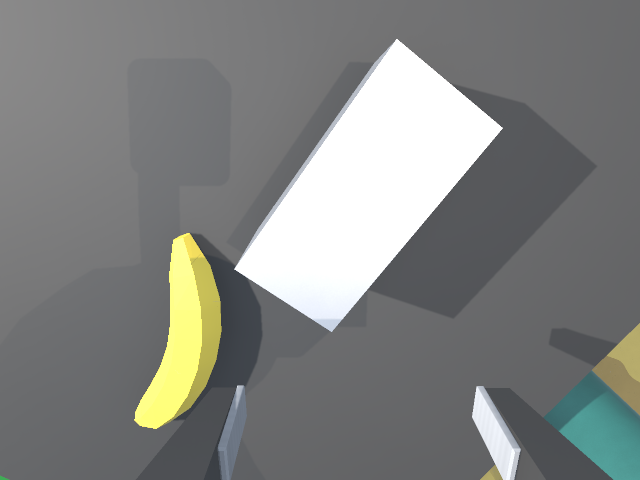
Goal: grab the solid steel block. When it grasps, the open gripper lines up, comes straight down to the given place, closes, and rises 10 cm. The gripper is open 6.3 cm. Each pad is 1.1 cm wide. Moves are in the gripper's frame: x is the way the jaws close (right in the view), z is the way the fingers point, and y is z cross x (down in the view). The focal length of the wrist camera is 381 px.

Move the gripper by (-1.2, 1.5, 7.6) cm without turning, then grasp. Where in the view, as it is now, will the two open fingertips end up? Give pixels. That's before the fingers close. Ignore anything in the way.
(253, 313) and (384, 313)

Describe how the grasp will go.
It slips out as the fingers close.

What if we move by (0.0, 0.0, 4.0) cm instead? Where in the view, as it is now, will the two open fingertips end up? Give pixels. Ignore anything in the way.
(266, 325) and (433, 325)

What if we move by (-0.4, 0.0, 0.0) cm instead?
(232, 400) and (460, 400)

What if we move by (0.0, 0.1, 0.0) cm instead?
(246, 402) and (473, 403)

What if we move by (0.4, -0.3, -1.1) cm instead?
(254, 419) and (509, 420)
